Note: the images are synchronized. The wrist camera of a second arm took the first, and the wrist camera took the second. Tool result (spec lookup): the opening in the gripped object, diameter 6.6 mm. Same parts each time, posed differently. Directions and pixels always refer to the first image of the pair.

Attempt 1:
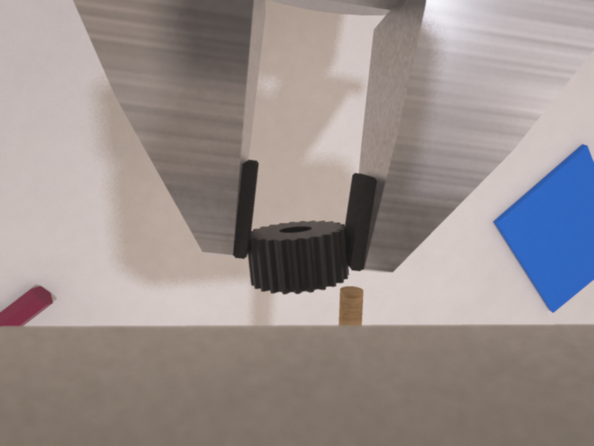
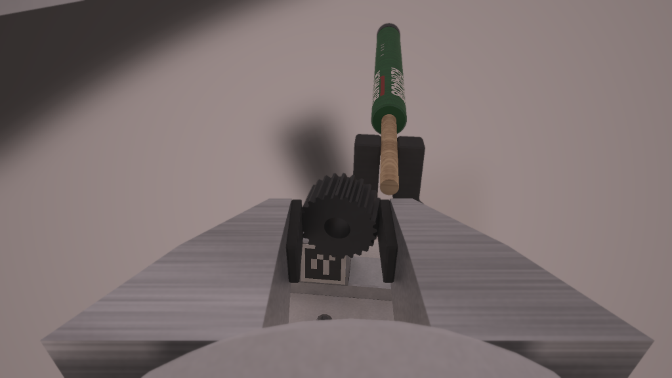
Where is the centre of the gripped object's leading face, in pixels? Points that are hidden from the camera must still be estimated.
(299, 277)
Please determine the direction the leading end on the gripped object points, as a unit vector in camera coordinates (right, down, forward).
[0.09, 0.98, 0.16]

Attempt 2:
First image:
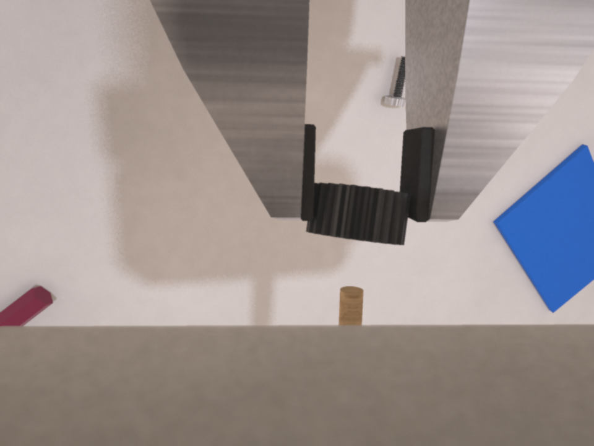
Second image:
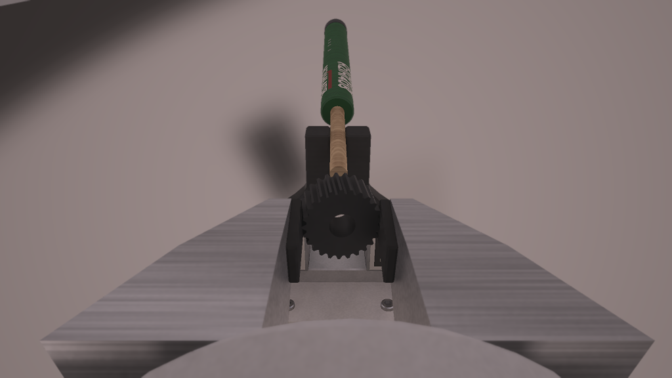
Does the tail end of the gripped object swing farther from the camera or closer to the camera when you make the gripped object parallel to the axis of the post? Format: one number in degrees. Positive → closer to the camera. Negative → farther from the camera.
+9.7
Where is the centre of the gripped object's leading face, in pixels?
(354, 238)
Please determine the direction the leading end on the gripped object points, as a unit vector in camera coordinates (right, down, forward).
[-0.13, 0.99, 0.01]

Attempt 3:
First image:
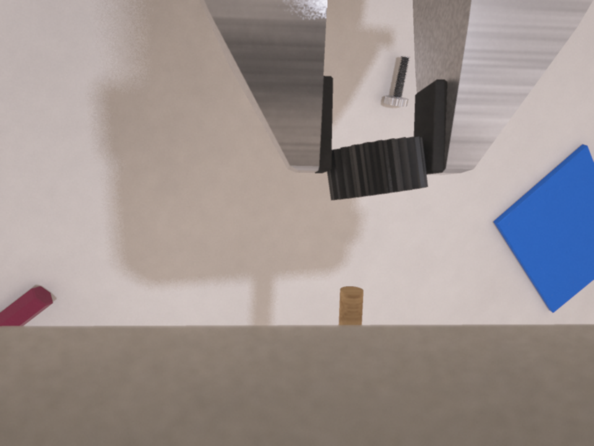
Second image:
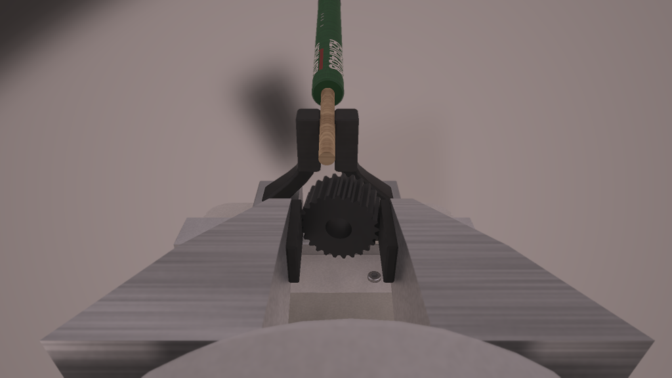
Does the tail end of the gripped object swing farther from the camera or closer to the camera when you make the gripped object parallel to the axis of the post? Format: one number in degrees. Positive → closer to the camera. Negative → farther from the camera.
+4.4
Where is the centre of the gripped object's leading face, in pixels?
(378, 193)
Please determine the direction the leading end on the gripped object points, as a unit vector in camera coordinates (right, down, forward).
[0.14, 0.99, 0.06]

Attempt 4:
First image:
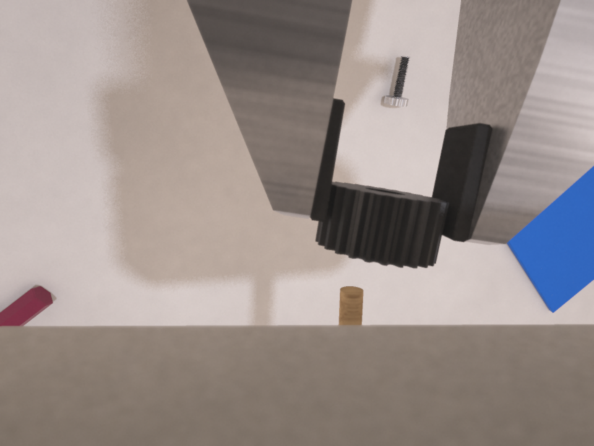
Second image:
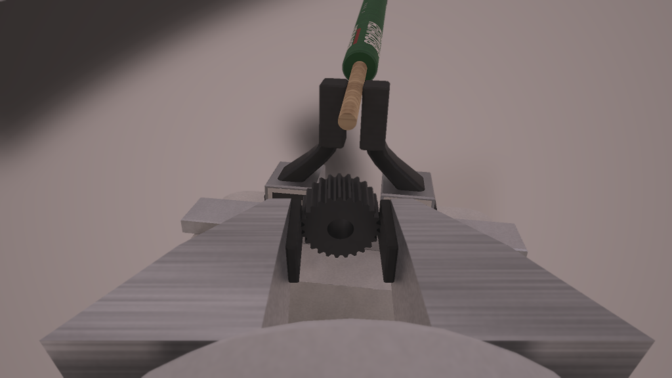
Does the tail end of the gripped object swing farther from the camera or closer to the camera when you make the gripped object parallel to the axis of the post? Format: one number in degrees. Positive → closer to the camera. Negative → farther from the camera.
+1.4
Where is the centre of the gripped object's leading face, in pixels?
(374, 249)
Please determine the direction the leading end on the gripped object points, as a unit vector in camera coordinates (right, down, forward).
[-0.15, 0.98, 0.16]

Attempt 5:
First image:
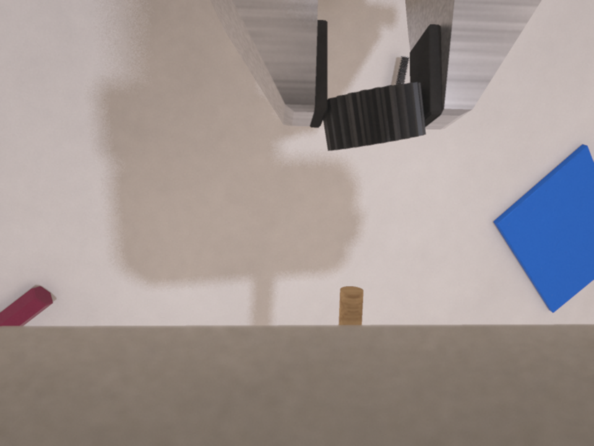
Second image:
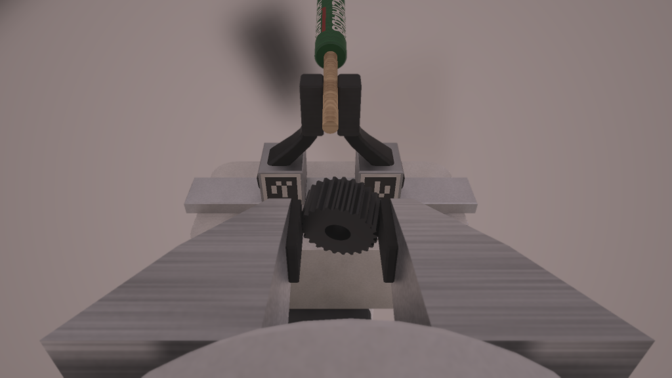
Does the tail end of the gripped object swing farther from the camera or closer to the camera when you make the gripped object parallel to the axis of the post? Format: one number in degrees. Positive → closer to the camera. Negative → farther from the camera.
-3.3
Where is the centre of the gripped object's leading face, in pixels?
(375, 142)
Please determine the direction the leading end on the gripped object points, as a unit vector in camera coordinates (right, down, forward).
[0.17, 0.97, 0.19]

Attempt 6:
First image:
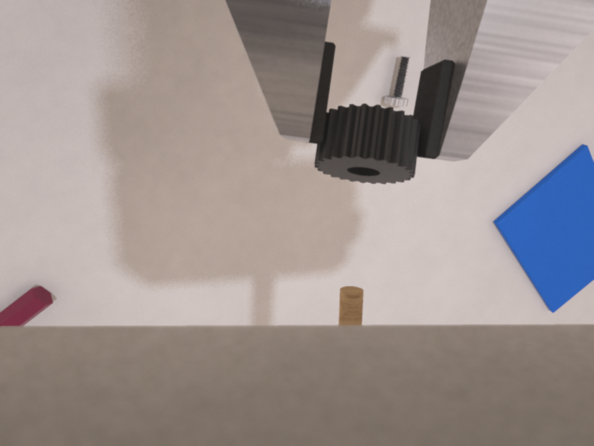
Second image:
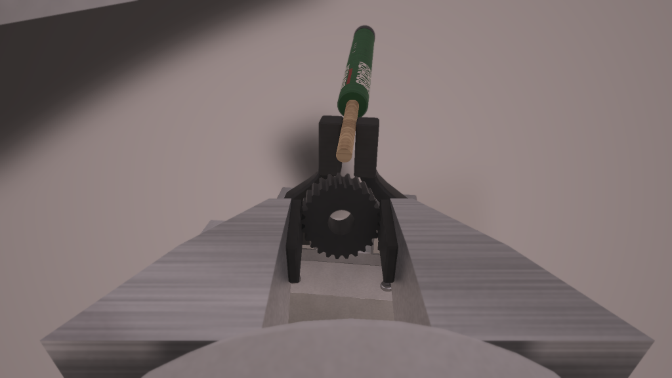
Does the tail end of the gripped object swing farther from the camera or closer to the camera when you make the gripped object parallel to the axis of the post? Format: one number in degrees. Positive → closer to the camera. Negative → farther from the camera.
+17.2
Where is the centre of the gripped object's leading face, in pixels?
(363, 171)
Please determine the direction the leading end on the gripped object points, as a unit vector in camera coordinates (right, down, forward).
[-0.14, 0.98, -0.12]
